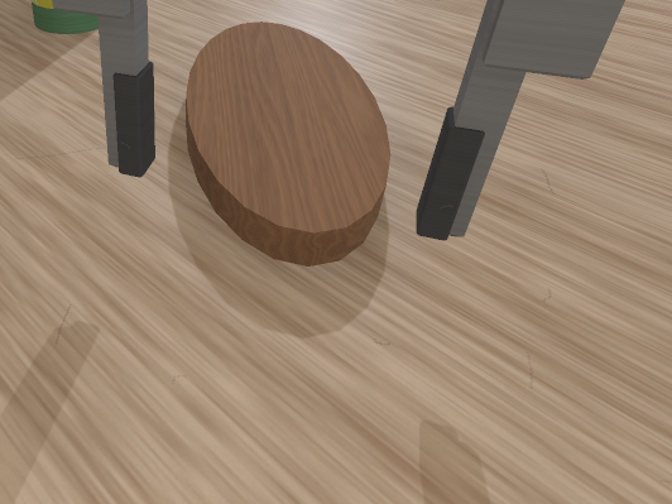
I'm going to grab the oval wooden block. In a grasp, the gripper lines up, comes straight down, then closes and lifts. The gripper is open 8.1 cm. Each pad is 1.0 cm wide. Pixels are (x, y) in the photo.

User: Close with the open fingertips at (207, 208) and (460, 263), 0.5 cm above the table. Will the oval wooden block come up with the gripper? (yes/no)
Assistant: no
